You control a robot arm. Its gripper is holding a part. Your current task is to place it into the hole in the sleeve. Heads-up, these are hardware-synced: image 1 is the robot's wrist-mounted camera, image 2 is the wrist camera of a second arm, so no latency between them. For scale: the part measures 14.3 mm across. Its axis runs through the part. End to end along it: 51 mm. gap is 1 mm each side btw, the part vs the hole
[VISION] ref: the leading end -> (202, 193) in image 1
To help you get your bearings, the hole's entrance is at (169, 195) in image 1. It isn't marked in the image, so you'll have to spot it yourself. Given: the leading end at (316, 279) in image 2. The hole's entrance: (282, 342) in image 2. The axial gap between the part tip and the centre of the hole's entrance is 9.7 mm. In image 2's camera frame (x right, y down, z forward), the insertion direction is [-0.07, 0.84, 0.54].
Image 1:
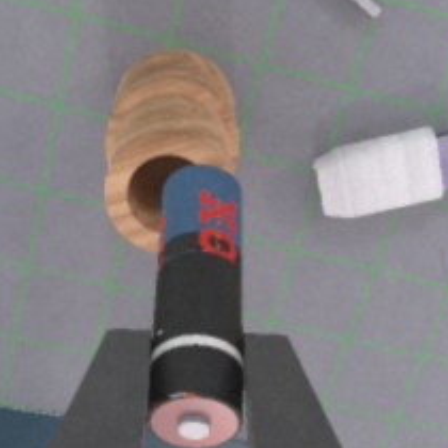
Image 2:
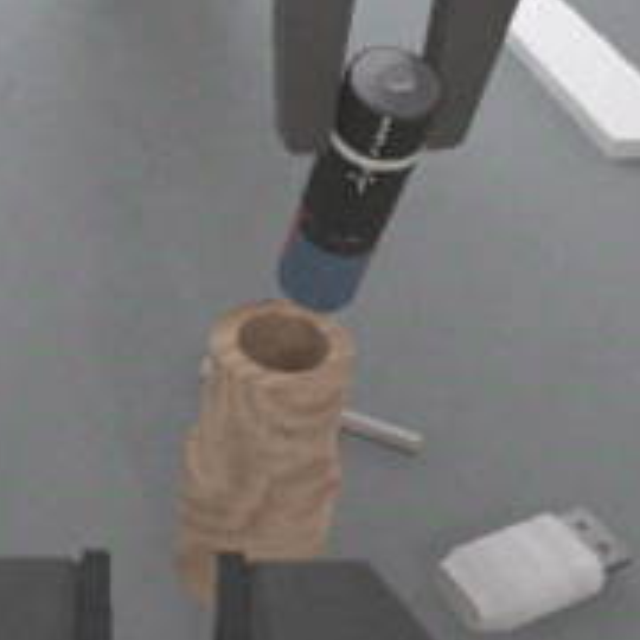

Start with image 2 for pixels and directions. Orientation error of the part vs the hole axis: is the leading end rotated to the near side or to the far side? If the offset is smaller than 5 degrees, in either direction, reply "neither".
Far side

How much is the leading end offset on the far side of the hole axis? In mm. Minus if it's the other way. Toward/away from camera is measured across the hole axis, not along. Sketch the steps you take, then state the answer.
Image 2: leading end at (316, 279), hole at (282, 342)
Image 1: leading end at (202, 193), hole at (169, 195)
Let g be the gap along the axis, d the offset away from image 2's camera, and s the offset to the right in image 2
s ≈ 3.9 mm
In image 2 it looks 11.7 mm out along the axis: 0.79 g + 0.61 d - 0.01 s = 11.7
In image 1 it looks -0.8 mm out along the axis: 0.38 g - 0.87 d + 0.32 s = -0.8
Solving: g = 9.8 mm, d = 6.6 mm
Answer: +6.6

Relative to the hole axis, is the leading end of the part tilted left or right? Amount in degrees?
7 degrees left

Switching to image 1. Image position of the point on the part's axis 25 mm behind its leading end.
(198, 296)

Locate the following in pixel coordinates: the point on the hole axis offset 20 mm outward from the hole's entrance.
(166, 239)

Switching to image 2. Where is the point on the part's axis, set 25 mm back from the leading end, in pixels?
(352, 190)

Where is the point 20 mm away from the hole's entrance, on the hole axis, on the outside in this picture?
(298, 247)

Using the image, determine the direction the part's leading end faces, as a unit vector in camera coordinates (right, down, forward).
[-0.11, 0.60, 0.79]

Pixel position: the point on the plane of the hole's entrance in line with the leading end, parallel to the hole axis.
(308, 323)

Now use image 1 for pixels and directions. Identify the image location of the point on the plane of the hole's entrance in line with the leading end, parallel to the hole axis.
(202, 174)

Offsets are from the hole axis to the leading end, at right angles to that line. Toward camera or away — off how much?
4.6 mm toward the camera.
